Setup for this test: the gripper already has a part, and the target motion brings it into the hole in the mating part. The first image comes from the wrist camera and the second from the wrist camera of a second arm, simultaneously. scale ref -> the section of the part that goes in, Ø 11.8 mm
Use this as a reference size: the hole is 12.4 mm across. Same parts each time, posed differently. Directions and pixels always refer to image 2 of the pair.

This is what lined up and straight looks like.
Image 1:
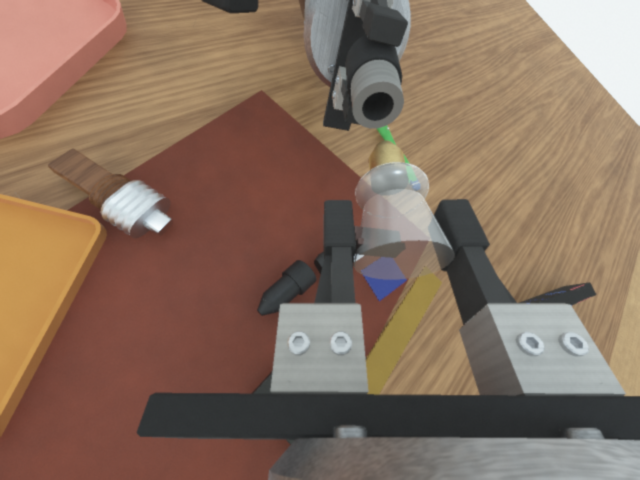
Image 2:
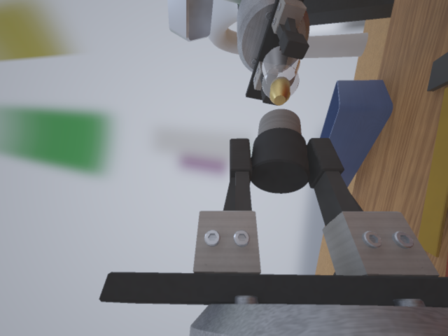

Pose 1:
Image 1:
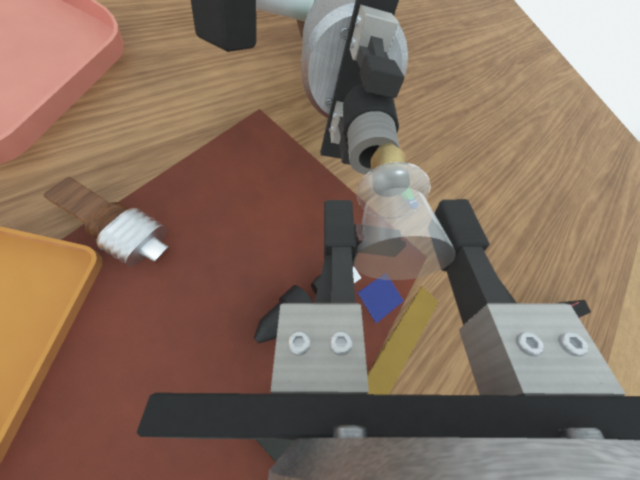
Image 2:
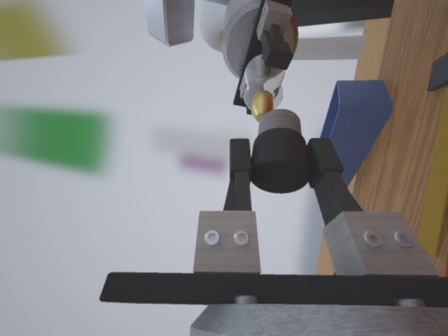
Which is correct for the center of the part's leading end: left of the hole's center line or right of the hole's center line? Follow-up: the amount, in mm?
Left, 8.9 mm

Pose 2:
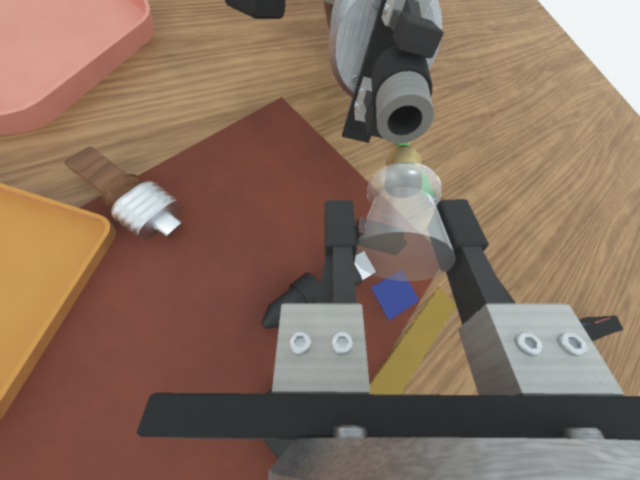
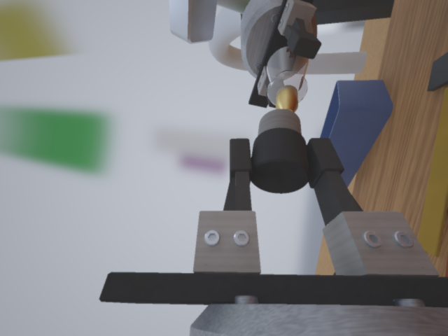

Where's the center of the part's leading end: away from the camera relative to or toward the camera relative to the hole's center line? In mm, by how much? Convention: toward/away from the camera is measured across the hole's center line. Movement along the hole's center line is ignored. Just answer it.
Away, 1.6 mm

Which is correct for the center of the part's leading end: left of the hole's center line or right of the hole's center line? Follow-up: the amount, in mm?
Right, 3.8 mm

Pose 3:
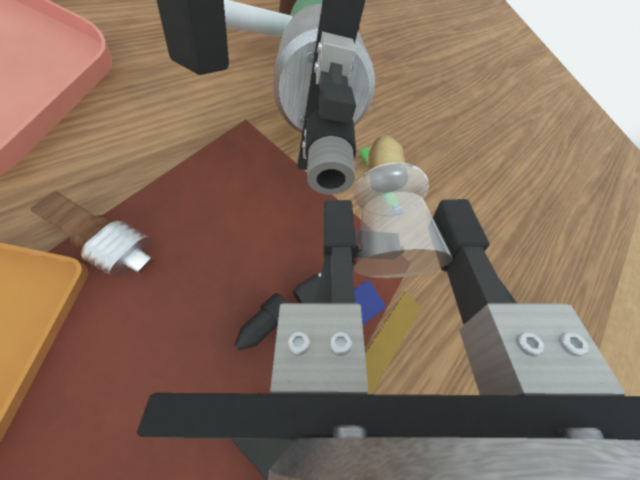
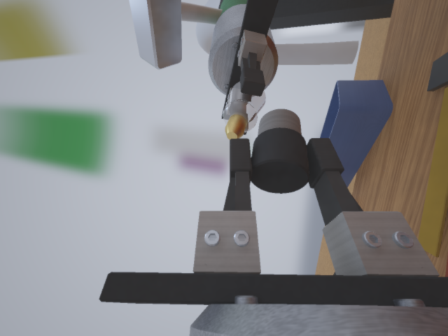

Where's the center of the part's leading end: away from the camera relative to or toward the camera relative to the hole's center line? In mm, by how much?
Away, 13.1 mm

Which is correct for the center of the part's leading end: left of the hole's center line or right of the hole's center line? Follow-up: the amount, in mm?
Left, 24.2 mm
